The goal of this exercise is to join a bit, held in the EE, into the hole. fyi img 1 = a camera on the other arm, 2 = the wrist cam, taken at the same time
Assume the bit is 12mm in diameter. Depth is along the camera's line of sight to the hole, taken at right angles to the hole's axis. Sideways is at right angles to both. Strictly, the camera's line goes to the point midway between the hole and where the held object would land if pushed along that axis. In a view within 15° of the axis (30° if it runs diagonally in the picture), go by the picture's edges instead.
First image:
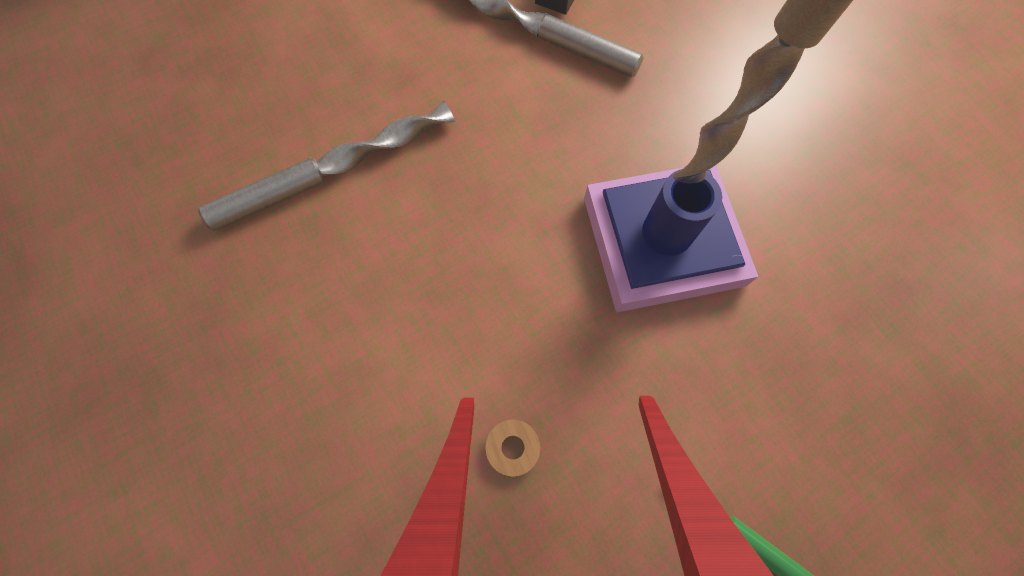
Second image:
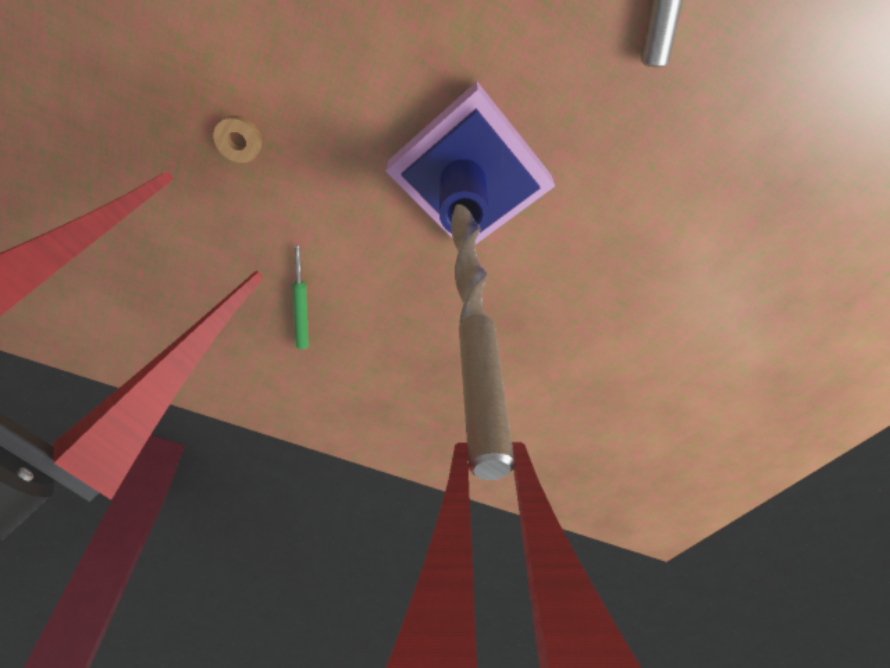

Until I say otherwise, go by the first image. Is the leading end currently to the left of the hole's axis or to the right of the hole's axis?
left

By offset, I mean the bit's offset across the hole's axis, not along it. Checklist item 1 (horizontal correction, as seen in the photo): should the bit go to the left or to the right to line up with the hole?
Right

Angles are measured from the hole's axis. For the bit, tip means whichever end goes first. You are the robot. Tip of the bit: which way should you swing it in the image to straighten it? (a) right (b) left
a

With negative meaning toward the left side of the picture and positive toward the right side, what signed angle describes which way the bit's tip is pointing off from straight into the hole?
-3.4°

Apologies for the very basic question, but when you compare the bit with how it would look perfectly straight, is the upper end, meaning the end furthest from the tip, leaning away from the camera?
Yes

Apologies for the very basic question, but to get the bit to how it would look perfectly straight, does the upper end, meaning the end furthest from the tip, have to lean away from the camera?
No
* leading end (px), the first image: (688, 176)
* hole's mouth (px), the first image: (692, 193)
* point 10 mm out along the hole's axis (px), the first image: (701, 179)
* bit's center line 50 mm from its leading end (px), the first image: (760, 79)
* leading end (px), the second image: (464, 215)
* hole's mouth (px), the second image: (464, 214)
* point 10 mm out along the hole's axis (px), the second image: (464, 226)
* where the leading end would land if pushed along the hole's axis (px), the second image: (464, 205)
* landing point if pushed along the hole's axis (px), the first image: (681, 188)

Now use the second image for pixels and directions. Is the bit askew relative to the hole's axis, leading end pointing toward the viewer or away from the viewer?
toward

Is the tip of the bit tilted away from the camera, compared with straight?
No

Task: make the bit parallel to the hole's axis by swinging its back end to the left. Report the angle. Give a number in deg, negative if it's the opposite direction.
+2.1

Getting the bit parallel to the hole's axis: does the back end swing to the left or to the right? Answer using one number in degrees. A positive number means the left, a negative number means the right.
+2.1
